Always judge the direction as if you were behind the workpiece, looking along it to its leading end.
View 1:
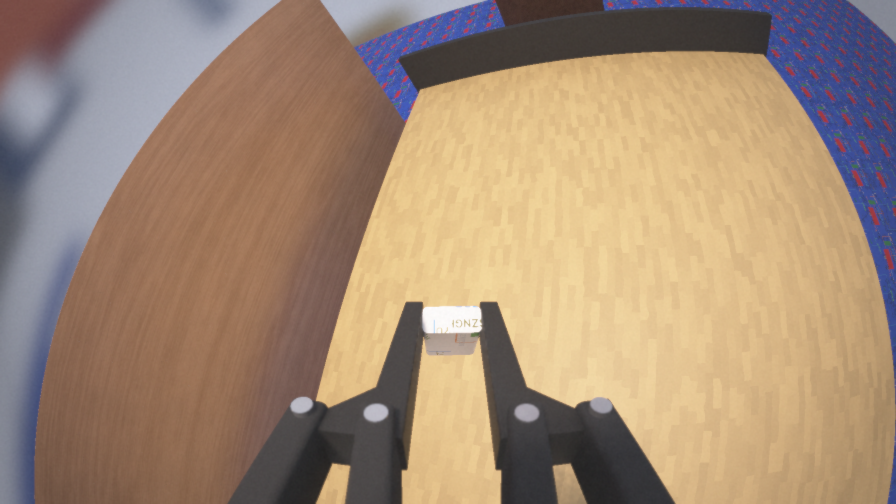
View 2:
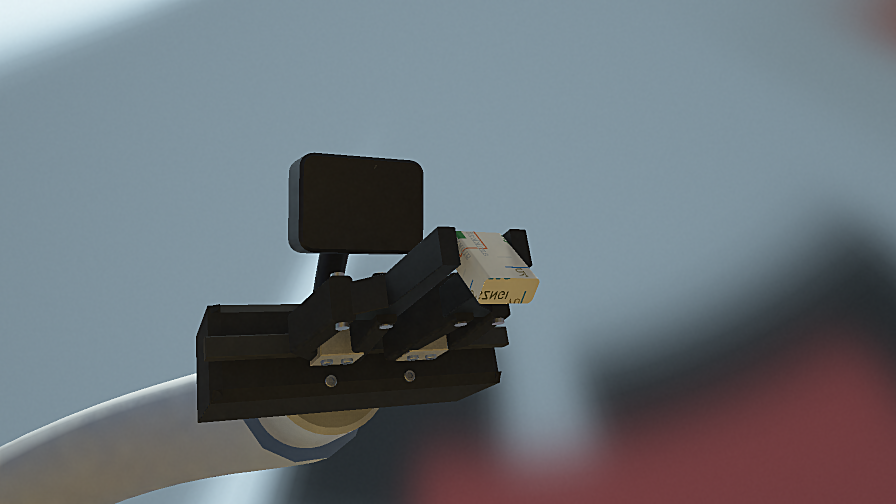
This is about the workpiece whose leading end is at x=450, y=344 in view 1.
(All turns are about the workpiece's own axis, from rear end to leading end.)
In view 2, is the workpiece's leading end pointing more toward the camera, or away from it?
Toward
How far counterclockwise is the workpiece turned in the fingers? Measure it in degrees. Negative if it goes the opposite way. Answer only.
+2
